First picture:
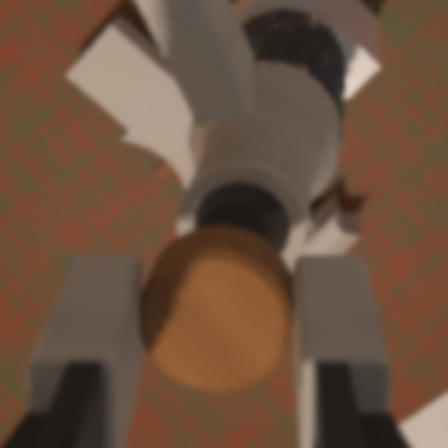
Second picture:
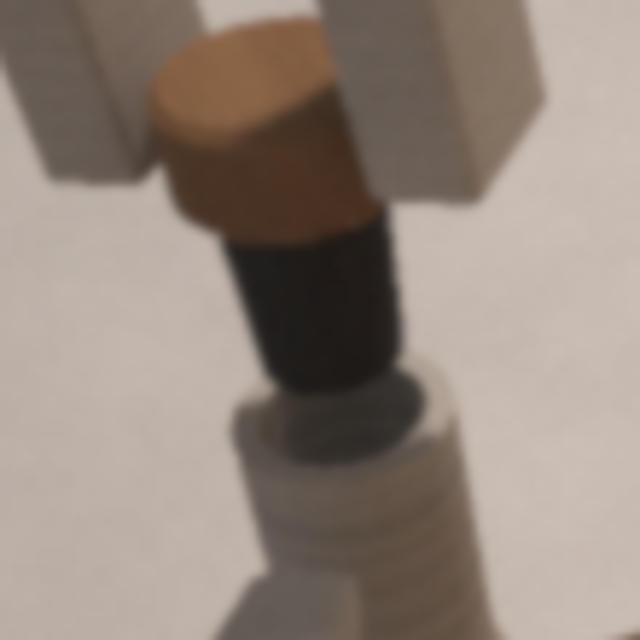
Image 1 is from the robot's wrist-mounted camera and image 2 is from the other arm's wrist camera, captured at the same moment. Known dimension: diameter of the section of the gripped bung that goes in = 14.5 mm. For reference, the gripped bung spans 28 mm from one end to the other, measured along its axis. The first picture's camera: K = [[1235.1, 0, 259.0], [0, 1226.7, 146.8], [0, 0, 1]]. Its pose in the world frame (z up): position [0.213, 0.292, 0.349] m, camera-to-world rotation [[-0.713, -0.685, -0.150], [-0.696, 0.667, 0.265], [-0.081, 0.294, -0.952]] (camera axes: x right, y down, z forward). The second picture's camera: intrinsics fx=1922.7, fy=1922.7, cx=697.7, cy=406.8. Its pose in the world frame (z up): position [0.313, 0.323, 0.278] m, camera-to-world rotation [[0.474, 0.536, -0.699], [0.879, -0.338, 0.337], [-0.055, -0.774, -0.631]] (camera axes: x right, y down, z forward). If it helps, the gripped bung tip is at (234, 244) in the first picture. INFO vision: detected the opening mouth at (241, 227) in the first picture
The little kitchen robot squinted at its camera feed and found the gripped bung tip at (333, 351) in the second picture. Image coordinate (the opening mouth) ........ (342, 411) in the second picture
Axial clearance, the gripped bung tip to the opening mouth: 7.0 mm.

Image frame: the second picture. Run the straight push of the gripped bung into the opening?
Yes. It's lined up and straight, so guide it straight in.
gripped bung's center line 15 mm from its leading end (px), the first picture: (224, 284)
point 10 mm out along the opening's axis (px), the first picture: (235, 251)
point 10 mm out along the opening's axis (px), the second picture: (323, 322)
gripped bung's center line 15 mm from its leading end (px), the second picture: (301, 207)
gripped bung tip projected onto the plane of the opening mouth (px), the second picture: (346, 412)
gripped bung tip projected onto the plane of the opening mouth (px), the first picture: (239, 227)
